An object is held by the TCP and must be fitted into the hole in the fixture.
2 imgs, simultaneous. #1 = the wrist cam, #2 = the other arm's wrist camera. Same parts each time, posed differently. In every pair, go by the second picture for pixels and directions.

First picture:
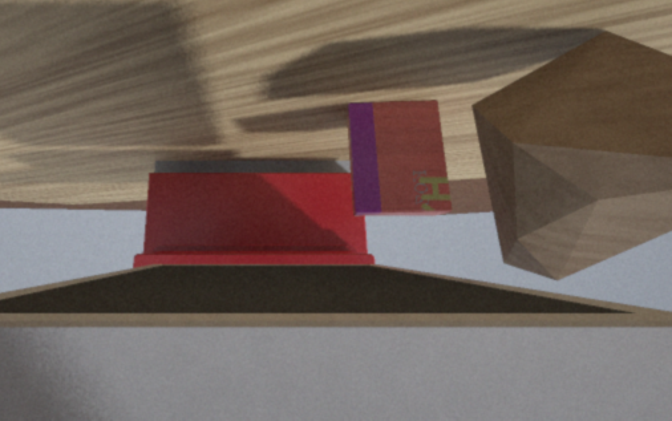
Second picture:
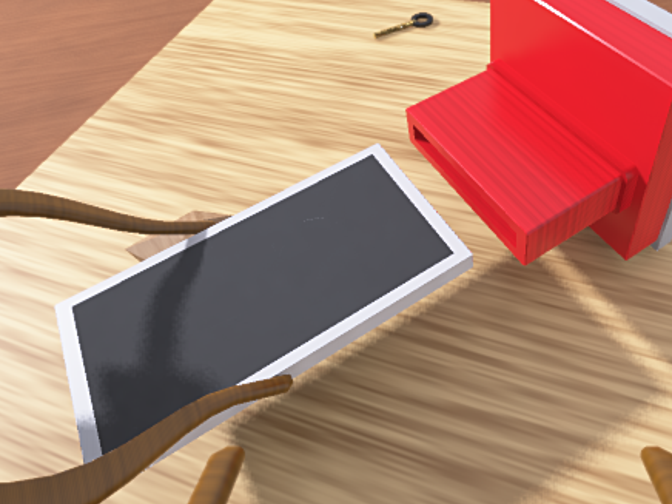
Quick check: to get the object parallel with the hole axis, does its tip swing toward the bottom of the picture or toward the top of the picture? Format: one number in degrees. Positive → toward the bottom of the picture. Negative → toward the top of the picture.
0
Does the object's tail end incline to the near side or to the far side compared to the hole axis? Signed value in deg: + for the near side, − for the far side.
0
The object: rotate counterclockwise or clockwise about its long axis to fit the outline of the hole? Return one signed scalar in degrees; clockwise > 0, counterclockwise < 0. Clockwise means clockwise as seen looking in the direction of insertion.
0
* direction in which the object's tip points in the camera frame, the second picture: [0.84, -0.44, 0.32]

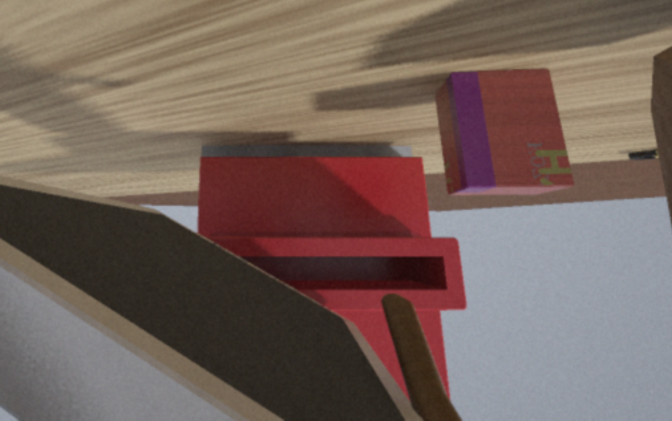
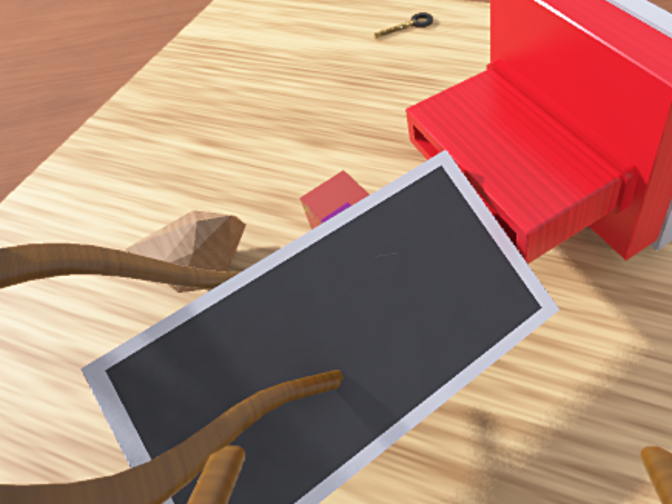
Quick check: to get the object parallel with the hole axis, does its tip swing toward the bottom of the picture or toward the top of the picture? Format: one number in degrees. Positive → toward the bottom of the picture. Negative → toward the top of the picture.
3
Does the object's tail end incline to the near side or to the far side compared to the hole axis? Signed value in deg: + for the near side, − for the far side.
2
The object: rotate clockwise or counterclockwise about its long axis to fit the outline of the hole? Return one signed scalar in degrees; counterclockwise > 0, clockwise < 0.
27
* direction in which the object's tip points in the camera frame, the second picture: [0.80, -0.47, 0.37]

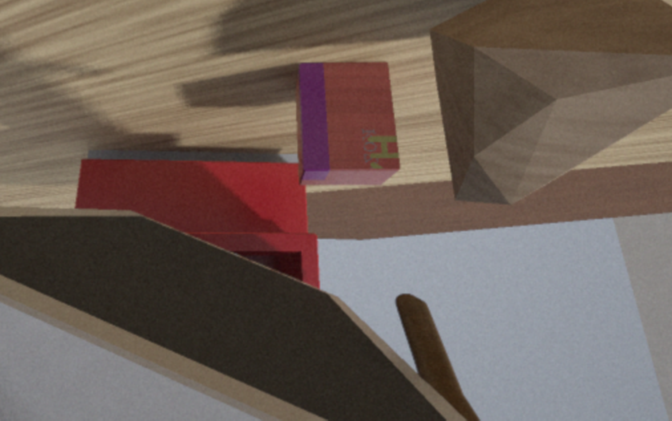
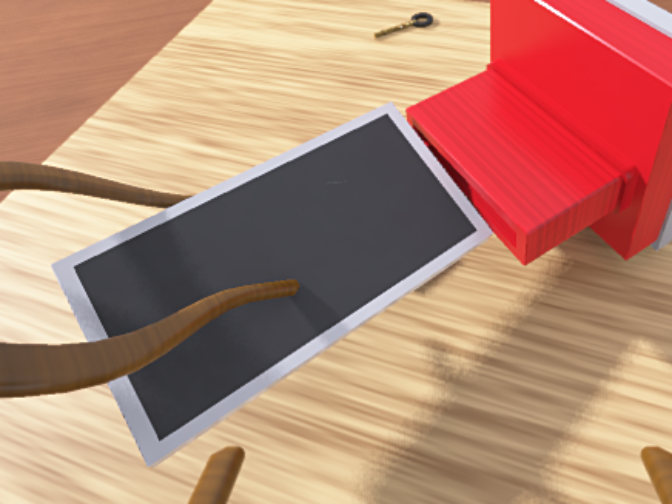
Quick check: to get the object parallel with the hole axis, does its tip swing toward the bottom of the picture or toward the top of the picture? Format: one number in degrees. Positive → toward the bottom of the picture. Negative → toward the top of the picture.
2
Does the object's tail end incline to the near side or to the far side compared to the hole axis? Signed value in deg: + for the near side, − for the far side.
8
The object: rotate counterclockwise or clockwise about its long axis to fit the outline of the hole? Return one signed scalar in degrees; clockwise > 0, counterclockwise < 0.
-21
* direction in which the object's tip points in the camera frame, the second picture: [0.78, -0.42, 0.46]

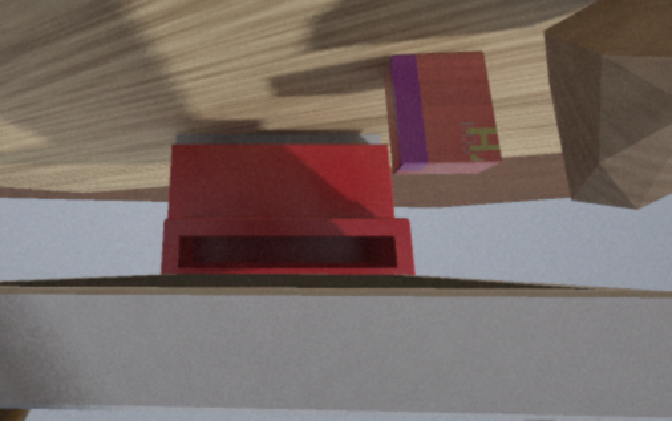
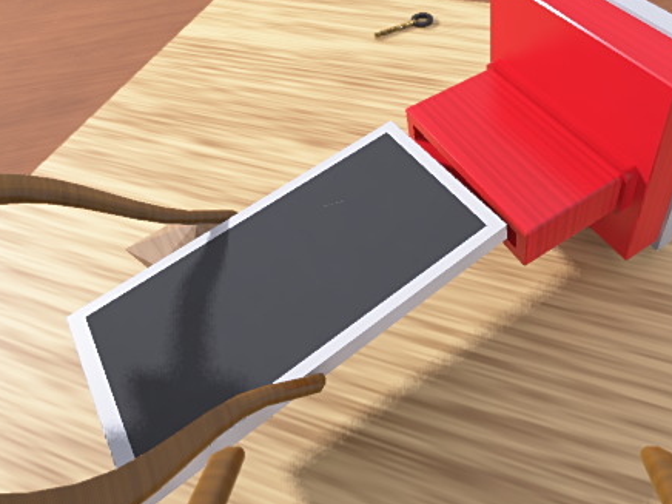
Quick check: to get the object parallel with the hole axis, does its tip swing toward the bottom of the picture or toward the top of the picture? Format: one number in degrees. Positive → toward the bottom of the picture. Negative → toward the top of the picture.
5
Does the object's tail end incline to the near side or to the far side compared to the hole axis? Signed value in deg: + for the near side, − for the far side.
1
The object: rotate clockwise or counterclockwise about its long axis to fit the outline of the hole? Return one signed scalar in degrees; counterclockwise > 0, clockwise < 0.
0
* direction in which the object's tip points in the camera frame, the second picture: [0.79, -0.51, 0.34]

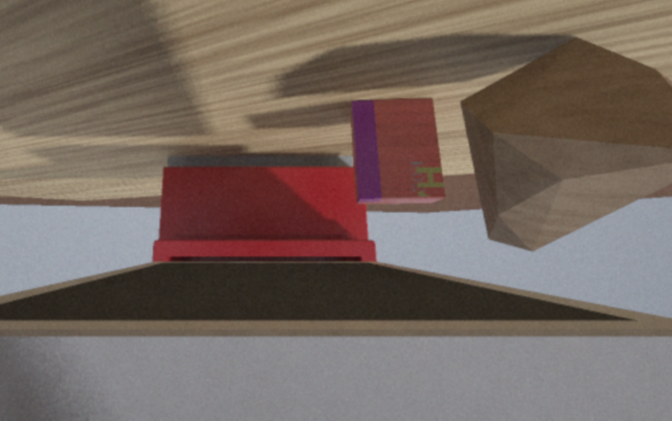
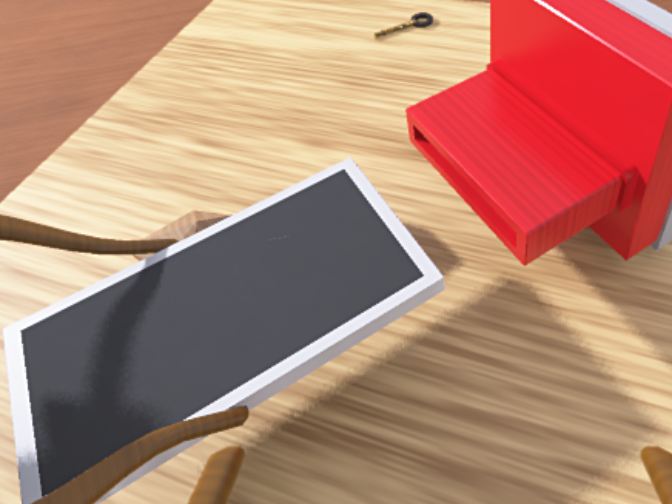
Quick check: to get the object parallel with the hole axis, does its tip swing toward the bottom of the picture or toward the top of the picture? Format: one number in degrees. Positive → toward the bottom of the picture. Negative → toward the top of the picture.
0
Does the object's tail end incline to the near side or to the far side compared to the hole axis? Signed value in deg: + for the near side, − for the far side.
0
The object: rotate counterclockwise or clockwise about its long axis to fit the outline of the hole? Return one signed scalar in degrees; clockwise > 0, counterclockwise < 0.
0
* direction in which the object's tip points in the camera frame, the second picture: [0.84, -0.43, 0.33]
